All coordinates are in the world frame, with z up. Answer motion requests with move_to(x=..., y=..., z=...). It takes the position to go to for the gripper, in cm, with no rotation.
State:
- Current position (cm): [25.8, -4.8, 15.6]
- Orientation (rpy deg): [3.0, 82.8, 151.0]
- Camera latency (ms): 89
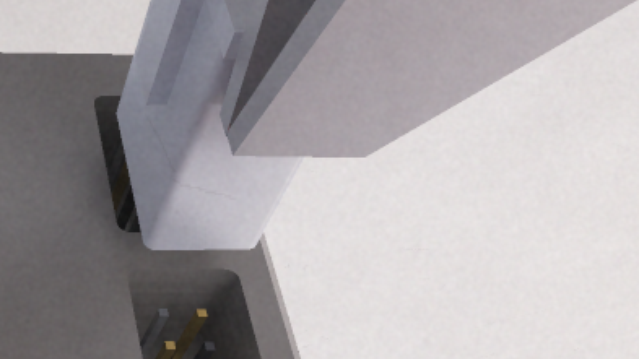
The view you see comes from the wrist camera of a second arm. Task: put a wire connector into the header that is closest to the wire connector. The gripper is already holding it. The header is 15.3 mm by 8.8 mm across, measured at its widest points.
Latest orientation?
[3.0, 82.8, 151.0]
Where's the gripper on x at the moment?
25.8
